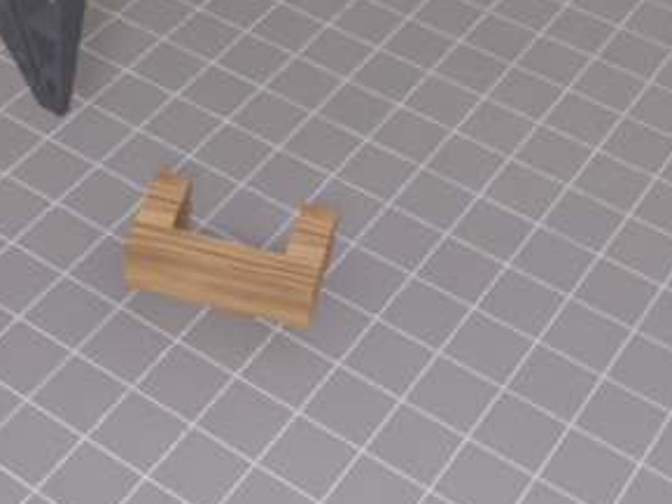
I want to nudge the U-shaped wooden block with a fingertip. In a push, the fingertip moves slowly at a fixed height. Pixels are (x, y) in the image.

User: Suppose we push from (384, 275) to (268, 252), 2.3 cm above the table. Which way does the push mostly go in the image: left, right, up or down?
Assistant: left

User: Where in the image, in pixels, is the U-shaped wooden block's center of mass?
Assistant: (228, 257)

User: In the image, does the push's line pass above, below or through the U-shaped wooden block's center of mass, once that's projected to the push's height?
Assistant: Through it

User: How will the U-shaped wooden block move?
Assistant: It slides along with almost no turn.
